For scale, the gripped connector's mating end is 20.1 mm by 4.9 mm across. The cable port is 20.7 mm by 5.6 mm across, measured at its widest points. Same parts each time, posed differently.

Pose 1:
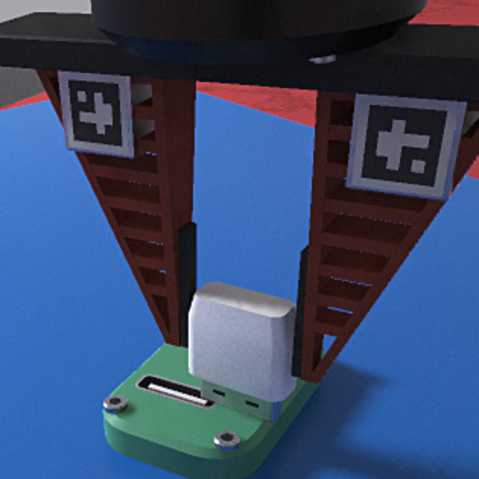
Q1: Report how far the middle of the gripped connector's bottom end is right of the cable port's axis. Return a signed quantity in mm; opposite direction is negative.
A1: 15.2
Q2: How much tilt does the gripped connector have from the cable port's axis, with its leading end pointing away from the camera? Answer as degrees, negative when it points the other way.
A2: 0
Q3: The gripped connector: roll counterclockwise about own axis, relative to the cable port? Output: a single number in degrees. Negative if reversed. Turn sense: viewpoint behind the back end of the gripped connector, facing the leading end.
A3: -4

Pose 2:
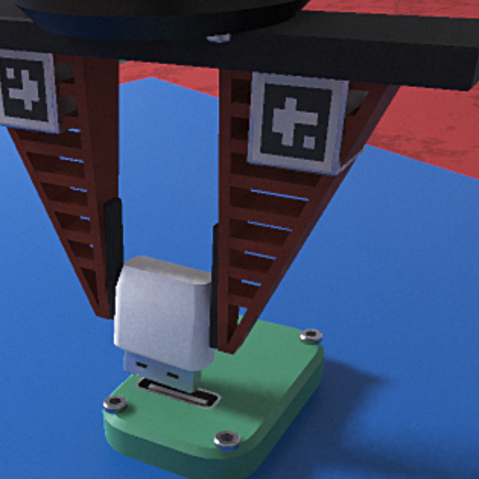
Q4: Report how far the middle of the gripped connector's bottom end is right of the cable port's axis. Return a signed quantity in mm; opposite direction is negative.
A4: -3.9
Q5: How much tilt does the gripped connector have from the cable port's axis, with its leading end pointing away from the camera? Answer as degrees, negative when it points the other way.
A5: -5
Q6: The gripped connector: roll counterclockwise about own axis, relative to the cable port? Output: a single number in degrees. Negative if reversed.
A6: 0

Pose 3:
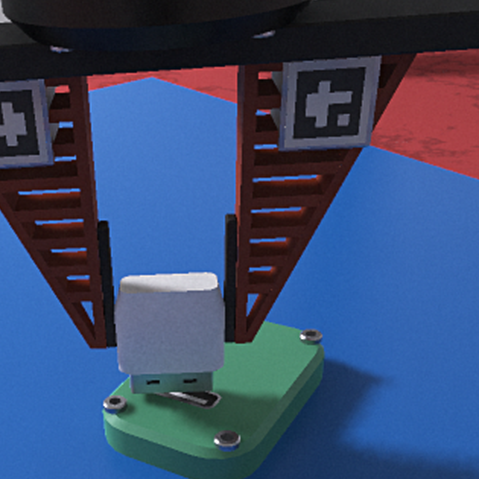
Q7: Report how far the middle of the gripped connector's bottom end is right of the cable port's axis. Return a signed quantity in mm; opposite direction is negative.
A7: -1.3
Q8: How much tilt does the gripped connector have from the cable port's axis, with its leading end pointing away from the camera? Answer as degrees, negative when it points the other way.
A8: 0
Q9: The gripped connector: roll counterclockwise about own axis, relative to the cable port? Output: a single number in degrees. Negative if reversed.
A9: 31

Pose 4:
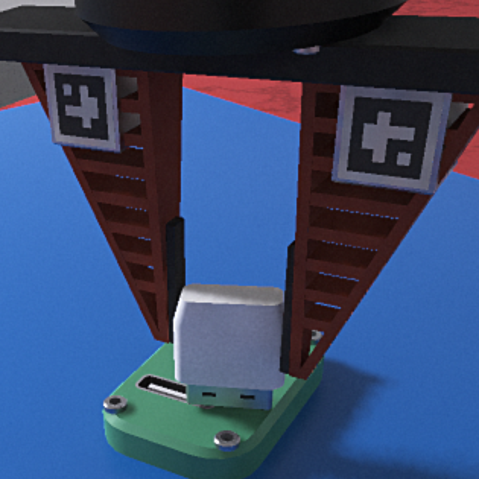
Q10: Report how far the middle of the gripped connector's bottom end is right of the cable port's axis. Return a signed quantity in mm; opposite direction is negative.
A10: 12.5
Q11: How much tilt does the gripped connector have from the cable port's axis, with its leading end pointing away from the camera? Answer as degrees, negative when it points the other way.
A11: 0
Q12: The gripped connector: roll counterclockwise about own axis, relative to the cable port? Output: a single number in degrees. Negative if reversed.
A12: 20

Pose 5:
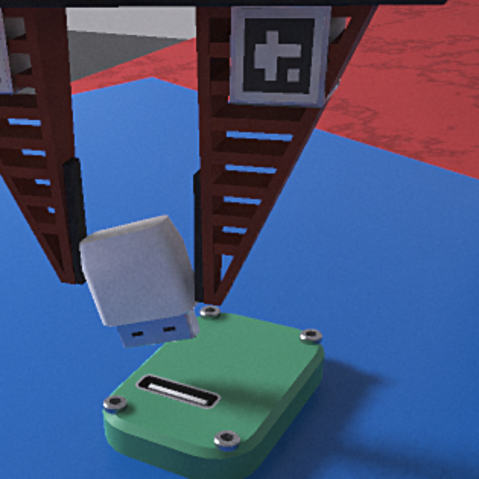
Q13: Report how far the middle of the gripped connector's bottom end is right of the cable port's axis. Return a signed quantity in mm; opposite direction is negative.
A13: -3.4
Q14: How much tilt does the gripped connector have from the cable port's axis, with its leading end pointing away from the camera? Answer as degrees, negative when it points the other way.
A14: -10
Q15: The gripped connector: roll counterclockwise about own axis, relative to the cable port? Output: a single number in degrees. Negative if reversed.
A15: 8

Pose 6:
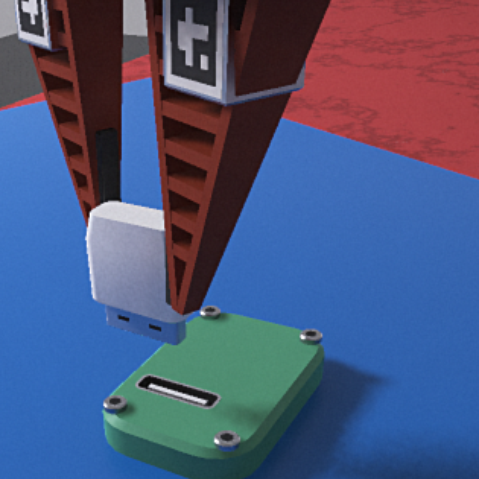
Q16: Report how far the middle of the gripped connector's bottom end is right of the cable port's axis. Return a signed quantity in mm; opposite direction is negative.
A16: -6.9
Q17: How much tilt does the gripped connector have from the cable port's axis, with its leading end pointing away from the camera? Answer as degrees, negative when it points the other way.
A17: 1
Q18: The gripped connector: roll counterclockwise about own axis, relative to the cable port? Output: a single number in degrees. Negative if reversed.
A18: -3

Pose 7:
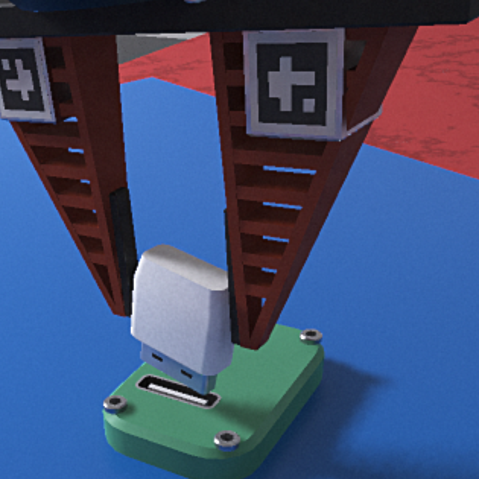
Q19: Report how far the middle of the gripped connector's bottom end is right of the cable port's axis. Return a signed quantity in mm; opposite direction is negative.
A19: 0.1
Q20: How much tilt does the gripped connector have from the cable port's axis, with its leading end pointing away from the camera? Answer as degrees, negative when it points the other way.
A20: 4
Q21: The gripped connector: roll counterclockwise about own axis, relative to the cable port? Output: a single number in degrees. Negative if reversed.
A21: -10

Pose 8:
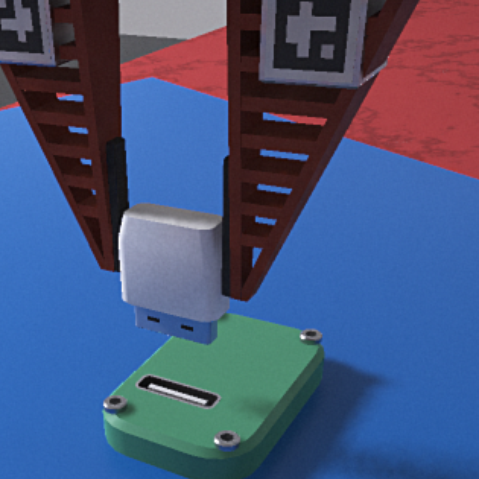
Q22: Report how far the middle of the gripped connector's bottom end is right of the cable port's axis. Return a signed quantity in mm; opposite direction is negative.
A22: 0.0
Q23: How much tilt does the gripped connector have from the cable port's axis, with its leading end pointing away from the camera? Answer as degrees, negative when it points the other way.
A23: 0
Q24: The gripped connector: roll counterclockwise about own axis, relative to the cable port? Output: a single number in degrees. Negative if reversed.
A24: 0
